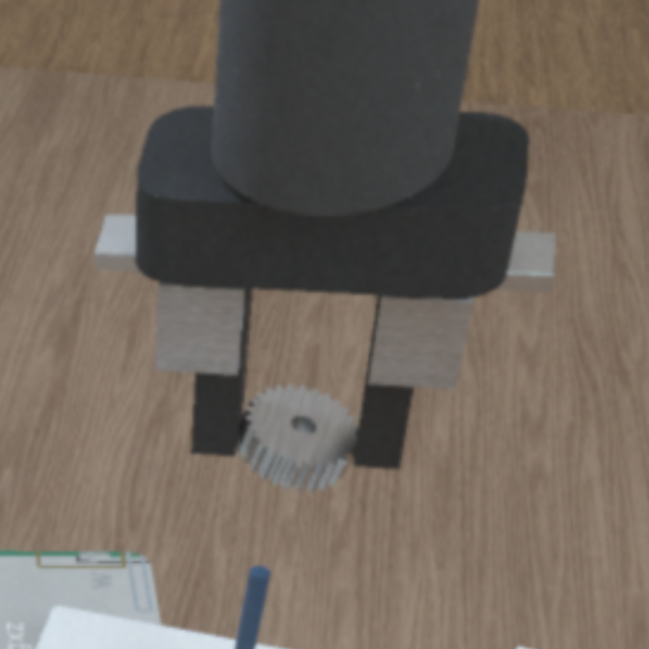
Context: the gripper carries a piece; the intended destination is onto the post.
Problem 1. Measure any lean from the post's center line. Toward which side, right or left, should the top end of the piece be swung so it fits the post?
left

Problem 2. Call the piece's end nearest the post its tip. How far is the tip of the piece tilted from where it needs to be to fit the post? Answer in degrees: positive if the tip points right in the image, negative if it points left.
-10°

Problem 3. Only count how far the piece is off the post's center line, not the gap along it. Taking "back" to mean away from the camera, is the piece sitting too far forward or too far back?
too far forward

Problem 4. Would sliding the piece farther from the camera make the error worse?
No

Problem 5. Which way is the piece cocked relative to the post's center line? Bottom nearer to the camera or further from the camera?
Further

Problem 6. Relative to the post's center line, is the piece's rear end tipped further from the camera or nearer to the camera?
Nearer

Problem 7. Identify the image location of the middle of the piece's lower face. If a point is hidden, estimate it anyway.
(292, 450)

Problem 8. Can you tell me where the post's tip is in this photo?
(260, 571)

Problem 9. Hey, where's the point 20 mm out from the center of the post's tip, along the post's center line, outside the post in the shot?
(270, 521)

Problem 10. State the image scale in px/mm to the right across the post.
3.1

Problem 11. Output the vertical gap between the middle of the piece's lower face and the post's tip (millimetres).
49.2

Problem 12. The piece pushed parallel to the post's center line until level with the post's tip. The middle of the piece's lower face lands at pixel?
(266, 578)
